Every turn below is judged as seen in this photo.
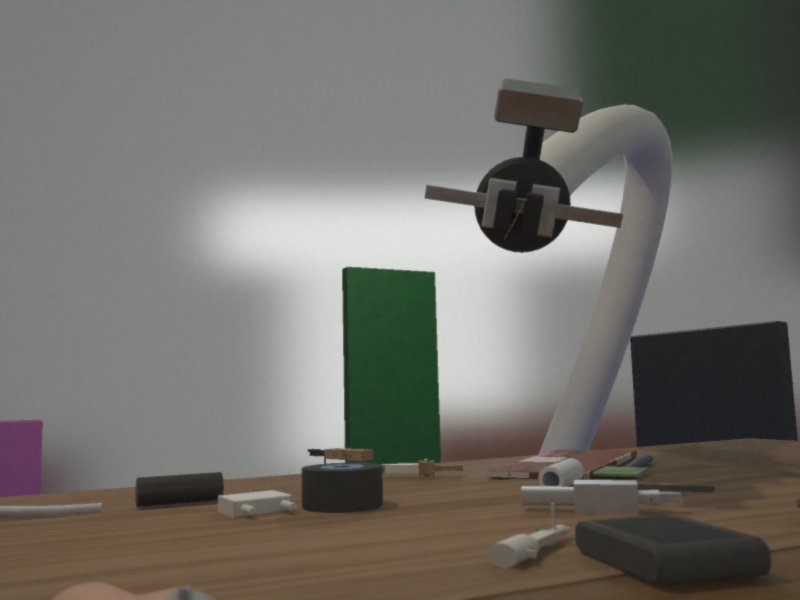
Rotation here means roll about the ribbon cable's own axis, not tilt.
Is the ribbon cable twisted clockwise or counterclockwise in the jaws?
Clockwise
